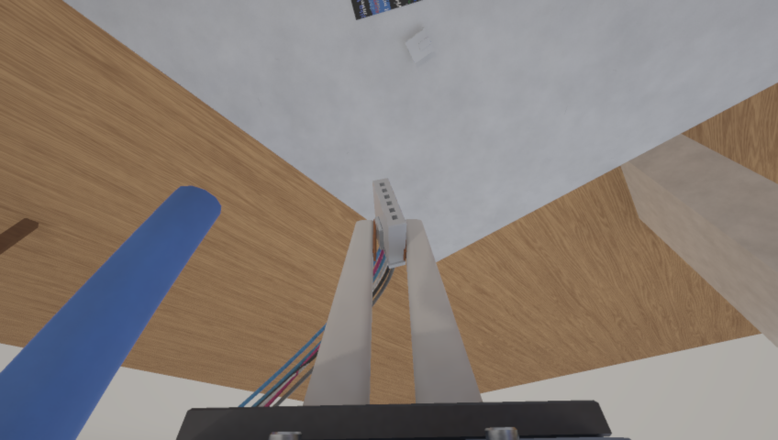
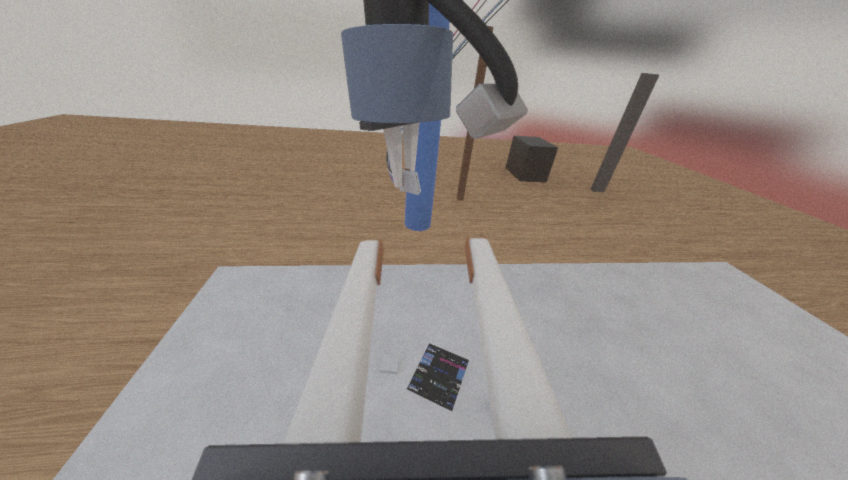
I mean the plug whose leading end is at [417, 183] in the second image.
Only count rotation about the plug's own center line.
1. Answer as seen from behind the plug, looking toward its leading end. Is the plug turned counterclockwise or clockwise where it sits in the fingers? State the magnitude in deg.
14.3 deg clockwise
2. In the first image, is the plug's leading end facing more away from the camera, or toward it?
Toward
